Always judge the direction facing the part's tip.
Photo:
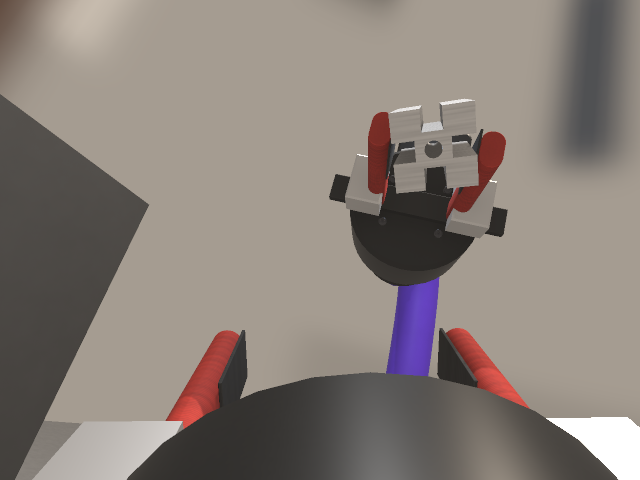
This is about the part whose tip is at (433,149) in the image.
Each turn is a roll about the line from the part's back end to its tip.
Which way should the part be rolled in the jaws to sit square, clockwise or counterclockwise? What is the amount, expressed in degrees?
18.1° clockwise
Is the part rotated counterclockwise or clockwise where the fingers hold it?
Counterclockwise
